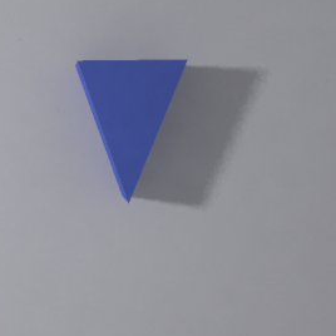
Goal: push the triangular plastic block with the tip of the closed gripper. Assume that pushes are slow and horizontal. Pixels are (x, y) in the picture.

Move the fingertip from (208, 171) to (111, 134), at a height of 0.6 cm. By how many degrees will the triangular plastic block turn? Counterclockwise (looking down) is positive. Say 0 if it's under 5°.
-39
